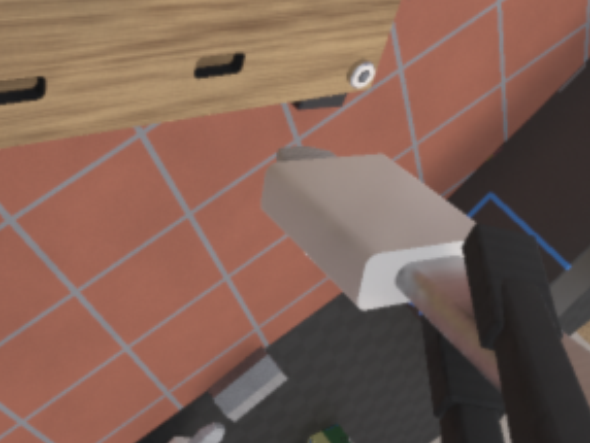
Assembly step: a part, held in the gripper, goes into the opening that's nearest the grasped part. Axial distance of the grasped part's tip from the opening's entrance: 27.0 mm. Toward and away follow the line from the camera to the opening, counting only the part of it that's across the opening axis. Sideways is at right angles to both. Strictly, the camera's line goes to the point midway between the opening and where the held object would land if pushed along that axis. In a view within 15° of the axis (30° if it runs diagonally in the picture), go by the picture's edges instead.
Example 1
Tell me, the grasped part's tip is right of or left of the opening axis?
Left
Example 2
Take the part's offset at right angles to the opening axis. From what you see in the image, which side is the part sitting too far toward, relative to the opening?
The left
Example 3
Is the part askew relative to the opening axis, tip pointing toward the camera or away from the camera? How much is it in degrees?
Away, 15 deg
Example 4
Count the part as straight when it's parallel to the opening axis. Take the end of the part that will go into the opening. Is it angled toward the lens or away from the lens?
Away from the lens
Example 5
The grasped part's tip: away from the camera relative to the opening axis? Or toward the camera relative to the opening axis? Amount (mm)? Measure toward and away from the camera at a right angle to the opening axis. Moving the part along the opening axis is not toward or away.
Toward, 1 mm
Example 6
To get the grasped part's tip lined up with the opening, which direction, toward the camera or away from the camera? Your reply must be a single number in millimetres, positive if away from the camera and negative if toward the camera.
1
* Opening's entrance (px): (219, 65)
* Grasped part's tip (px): (292, 153)
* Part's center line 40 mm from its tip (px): (434, 276)
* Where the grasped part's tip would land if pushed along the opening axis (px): (211, 66)
